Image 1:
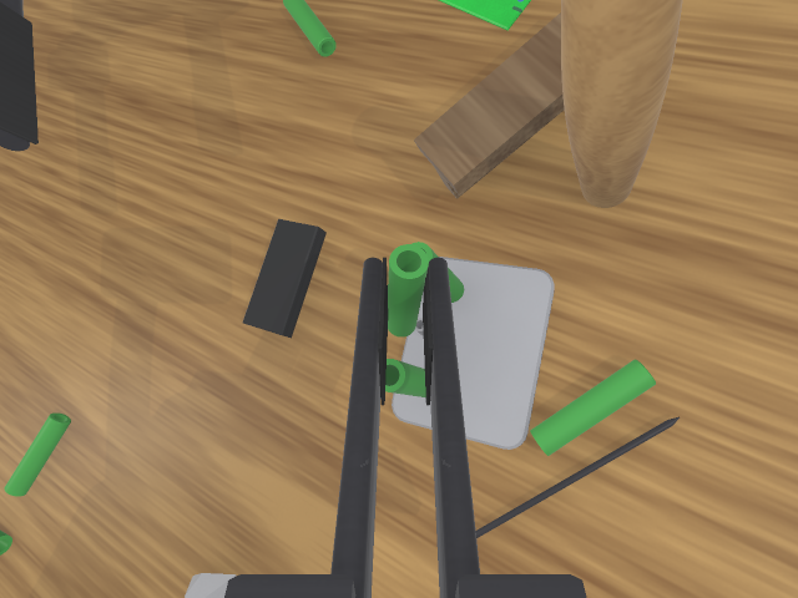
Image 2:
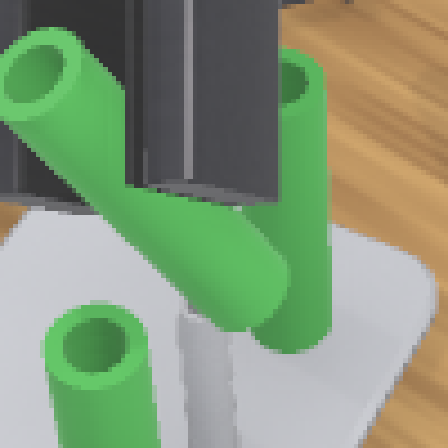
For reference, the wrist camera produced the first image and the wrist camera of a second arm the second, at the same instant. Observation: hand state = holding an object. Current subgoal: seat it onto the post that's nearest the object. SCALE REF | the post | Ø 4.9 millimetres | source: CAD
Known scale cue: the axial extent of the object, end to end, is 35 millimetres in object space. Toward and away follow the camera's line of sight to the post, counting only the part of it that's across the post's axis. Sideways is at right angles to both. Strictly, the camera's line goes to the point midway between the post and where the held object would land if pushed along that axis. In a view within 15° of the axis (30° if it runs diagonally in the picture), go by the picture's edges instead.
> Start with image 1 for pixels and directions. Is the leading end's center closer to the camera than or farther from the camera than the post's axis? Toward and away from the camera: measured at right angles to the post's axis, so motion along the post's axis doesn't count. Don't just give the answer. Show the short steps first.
Image 1: leading end at (401, 323), post at (420, 324)
Image 2: leading end at (247, 290), post at (200, 303)
Let g be the gap along the axis, d the offset away from image 1's camera, and s the offset downward in image 1
s ≈ 2.2 mm
In image 1 it looks 4.8 mm out along the axis: 0.36 g + 0.93 d - 0.02 s = 4.8
In image 2 it looks 0.7 mm out along the axis: 0.6 g - 0.62 d + 0.51 s = 0.7
Solving: g = 3.3 mm, d = 3.9 mm
Answer: Farther

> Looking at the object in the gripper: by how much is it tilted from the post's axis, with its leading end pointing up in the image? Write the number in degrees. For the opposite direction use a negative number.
-21

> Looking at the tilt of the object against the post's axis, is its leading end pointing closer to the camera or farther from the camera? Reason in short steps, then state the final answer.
Leading end at (401, 323)
30 mm back along its center line: (407, 273)
If it were straight, that would be at (354, 298)
The difference has a component of 28.5 px closer to the camera
At about 3.99 px/mm, that's 28.5 / 3.99 = 7.1 mm
Its back end leans asin(7.1 / 30) = 14° that way, so its leading end points farther from the camera
Answer: Farther
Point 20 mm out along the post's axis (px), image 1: (394, 309)
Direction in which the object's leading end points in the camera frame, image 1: [-0.05, 0.41, 0.91]
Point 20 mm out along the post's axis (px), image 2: (186, 158)
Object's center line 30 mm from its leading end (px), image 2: (70, 111)
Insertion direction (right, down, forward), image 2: [0.01, 0.71, 0.71]
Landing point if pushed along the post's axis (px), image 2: (249, 313)
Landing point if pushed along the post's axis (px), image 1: (405, 325)
